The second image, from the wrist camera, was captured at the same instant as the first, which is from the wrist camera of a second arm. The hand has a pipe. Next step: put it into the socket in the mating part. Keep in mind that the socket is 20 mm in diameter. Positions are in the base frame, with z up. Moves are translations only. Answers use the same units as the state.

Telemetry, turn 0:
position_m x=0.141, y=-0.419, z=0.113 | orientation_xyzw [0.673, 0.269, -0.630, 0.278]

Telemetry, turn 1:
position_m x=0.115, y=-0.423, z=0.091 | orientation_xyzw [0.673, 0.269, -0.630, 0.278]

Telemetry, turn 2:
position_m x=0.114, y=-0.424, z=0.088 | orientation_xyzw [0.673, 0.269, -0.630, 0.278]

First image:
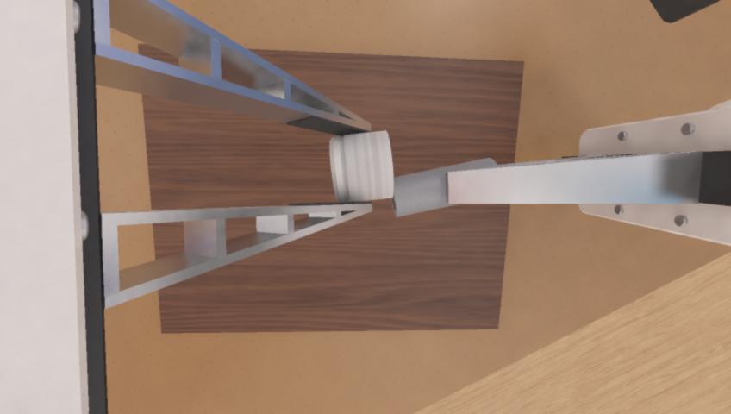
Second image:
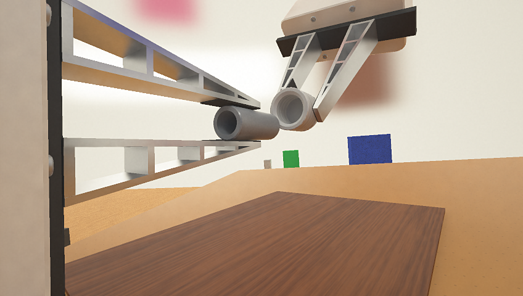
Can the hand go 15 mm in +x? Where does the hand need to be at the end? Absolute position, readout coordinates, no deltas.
x=0.129, y=-0.424, z=0.088
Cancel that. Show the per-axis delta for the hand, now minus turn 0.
x=-0.027, y=-0.005, z=-0.025
